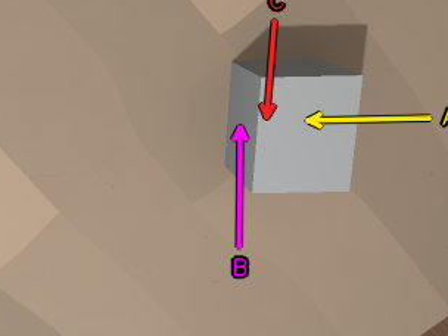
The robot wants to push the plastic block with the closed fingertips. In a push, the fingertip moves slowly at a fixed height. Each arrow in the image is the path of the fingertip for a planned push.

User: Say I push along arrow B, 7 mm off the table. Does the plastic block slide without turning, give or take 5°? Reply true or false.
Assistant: false
